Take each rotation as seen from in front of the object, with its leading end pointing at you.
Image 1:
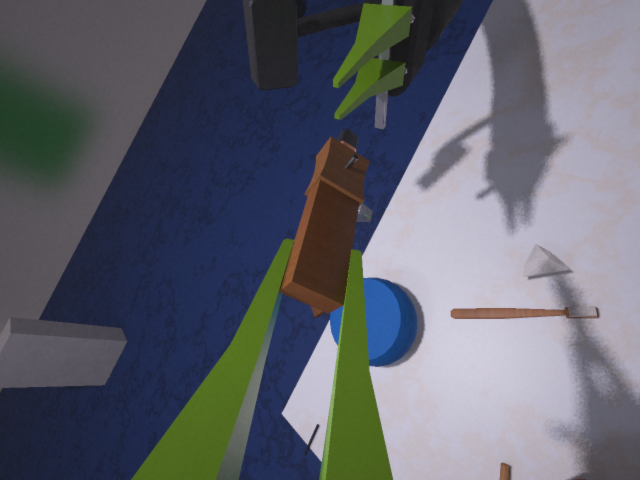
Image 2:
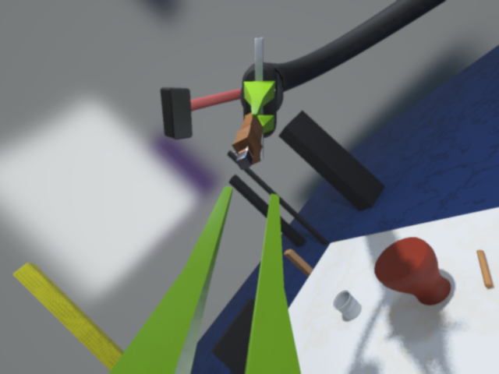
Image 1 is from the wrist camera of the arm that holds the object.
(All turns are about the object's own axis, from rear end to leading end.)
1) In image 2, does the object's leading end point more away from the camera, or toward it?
Toward

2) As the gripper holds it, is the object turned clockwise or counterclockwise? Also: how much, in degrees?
Counterclockwise, 27 deg

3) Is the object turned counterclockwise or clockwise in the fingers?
Counterclockwise
